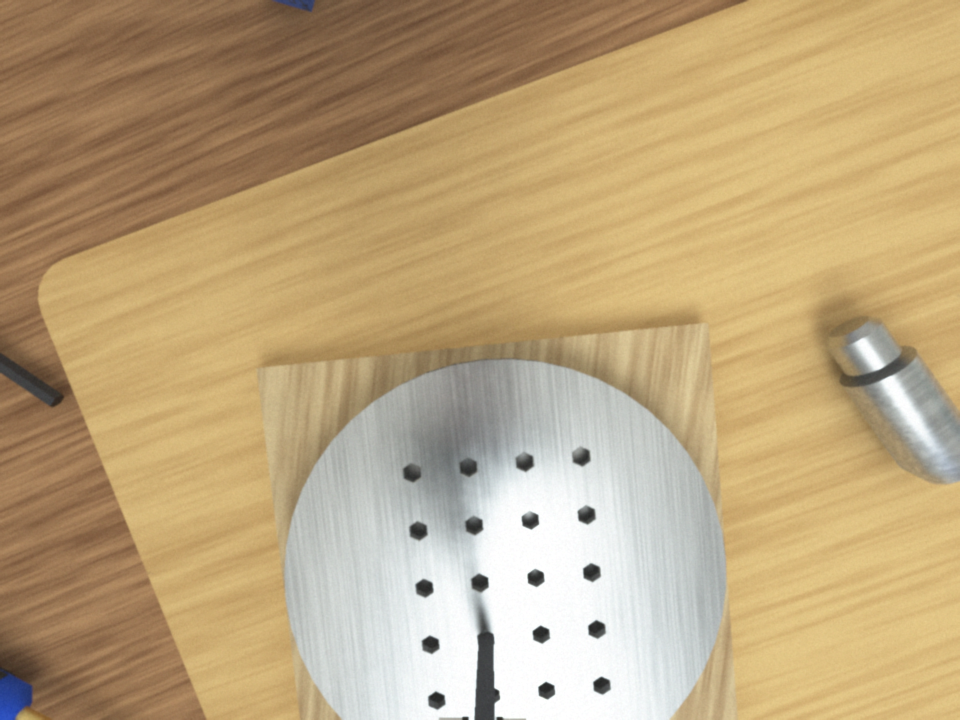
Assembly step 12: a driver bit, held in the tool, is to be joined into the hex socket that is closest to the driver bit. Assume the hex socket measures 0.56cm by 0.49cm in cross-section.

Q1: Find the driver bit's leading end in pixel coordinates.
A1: [486, 640]
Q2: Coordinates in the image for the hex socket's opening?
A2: [485, 639]
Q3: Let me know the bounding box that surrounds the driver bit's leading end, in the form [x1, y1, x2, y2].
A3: [478, 631, 494, 649]
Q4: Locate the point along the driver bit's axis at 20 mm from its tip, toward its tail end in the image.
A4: [485, 675]
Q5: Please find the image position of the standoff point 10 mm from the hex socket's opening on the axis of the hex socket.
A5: [486, 660]
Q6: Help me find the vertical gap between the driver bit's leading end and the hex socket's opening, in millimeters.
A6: 0
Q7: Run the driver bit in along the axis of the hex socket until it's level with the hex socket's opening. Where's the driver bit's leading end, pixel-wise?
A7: [486, 639]
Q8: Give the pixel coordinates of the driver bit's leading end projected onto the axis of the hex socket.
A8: [485, 640]
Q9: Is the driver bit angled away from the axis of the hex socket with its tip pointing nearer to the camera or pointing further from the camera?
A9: Further
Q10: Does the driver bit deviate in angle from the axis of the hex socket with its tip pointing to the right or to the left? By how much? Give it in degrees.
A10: 1 degree right
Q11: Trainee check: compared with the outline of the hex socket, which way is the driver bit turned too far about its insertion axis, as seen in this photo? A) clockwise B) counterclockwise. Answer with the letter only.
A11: A
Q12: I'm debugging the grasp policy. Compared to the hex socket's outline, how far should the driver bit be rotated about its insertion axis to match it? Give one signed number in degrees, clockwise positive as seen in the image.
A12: -5°
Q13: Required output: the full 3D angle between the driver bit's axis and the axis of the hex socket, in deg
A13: 8
